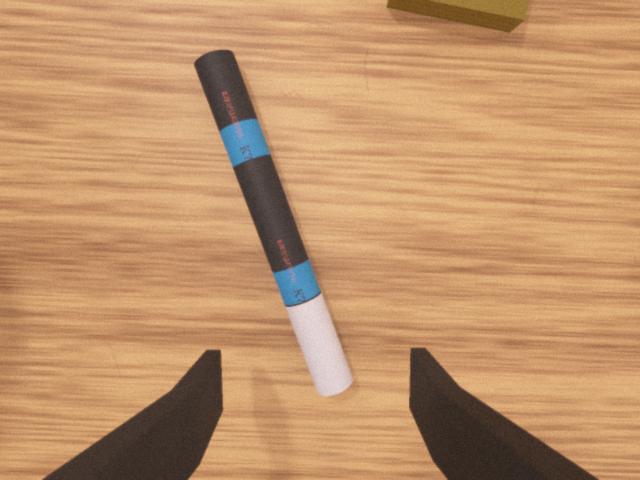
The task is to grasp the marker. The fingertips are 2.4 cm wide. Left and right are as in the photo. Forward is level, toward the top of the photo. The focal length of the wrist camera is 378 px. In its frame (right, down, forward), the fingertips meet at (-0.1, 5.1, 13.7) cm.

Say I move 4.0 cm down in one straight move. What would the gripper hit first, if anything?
The table

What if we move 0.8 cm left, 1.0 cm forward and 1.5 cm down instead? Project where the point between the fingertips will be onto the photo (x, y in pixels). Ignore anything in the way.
(296, 337)
